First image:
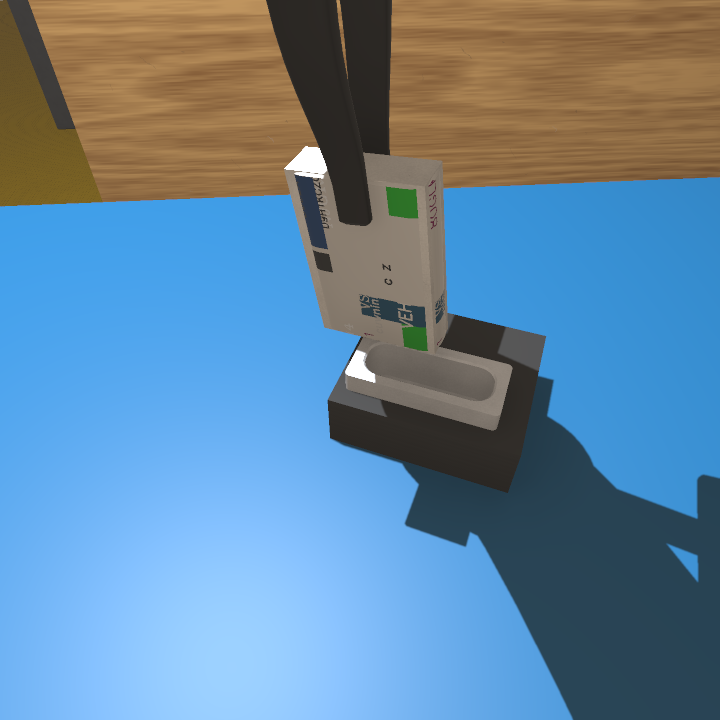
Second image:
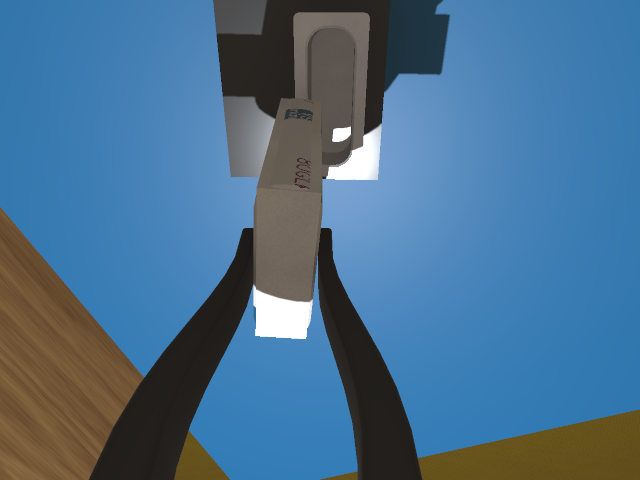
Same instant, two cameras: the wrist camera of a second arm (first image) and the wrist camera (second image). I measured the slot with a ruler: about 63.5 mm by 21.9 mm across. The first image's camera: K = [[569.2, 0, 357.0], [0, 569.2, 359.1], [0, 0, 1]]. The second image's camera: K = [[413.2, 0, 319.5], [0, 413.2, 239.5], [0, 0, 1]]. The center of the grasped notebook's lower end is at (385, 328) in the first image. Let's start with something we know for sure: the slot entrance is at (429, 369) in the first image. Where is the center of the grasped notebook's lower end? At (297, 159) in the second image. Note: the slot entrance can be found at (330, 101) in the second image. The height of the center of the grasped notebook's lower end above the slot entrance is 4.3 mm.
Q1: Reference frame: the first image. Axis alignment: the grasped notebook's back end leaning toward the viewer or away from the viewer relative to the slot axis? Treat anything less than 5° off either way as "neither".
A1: neither

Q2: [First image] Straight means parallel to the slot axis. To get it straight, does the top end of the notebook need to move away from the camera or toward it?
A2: Away

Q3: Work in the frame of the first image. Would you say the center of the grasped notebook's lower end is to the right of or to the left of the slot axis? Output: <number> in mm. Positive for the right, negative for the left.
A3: -23

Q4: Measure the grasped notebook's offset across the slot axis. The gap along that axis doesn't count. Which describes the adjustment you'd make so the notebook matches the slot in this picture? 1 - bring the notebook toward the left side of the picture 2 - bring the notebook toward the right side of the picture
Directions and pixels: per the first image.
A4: 2

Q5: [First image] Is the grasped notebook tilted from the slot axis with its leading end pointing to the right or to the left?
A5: Right

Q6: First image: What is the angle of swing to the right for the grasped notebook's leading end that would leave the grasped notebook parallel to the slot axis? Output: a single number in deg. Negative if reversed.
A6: -7

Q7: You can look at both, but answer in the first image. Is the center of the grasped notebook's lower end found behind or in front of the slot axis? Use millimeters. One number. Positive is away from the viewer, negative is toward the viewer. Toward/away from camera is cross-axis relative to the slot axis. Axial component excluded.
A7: 22

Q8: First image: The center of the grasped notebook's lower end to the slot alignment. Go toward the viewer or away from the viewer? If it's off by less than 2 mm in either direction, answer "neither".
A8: Toward

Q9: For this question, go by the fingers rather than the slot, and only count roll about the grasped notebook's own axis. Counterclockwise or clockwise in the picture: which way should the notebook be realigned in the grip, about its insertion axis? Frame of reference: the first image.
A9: counterclockwise

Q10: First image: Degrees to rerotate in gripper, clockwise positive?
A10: -5°

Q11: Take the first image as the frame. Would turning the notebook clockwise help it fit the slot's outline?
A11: No.

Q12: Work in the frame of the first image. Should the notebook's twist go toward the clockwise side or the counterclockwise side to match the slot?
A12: counterclockwise
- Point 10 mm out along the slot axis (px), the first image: (430, 355)
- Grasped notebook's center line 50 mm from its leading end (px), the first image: (374, 248)
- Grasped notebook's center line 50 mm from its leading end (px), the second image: (291, 209)
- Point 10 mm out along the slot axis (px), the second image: (329, 105)
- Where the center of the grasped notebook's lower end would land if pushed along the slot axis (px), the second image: (298, 157)
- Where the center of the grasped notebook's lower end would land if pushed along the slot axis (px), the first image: (385, 334)

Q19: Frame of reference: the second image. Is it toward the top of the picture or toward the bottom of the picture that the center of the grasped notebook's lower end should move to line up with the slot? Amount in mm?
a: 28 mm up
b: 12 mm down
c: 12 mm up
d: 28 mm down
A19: a

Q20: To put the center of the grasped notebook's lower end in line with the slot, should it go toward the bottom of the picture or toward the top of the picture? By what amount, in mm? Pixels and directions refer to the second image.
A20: Up, 28 mm
